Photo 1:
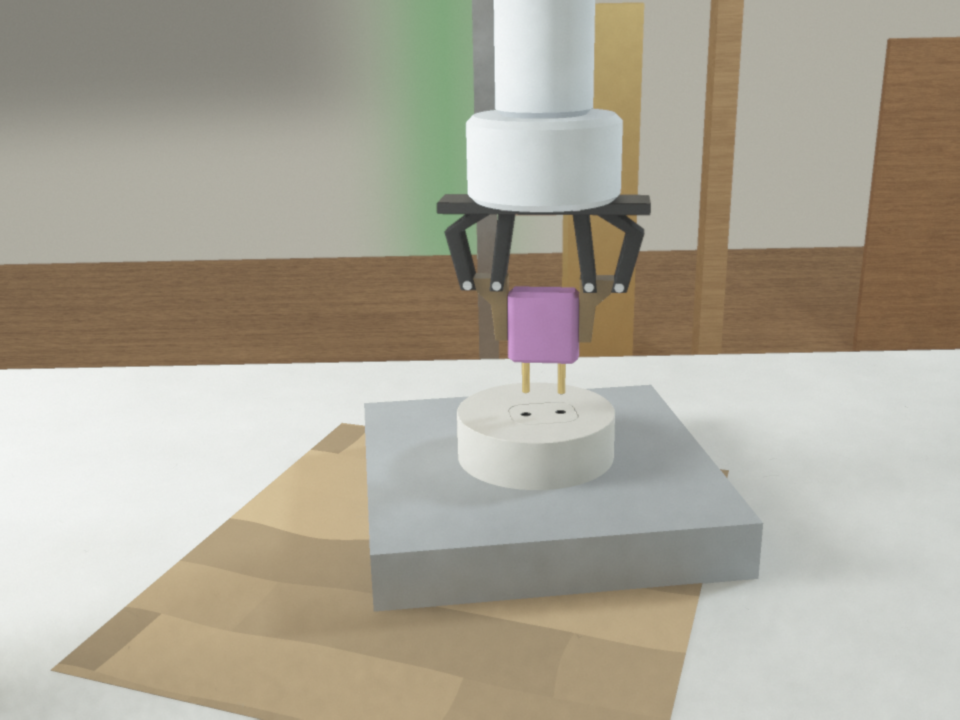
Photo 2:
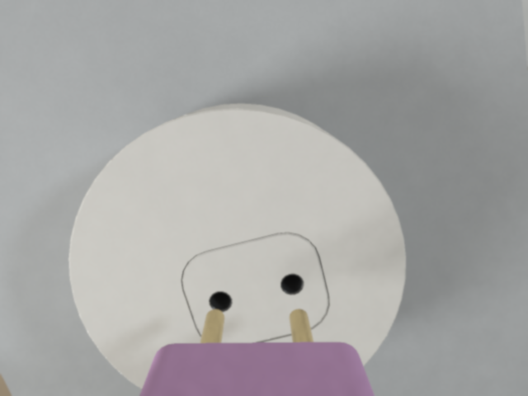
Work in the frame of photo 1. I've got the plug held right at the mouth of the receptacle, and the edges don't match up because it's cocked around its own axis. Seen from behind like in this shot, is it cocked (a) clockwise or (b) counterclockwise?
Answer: a
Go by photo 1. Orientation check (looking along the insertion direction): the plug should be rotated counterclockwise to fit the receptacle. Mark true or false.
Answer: True
